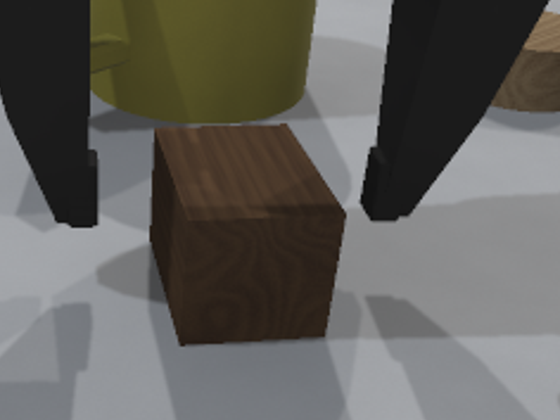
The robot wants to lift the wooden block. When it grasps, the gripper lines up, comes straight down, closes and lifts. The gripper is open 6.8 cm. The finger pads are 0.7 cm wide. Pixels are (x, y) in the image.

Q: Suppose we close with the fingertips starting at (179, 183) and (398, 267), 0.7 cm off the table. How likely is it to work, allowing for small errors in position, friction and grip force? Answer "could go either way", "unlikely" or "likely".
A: unlikely
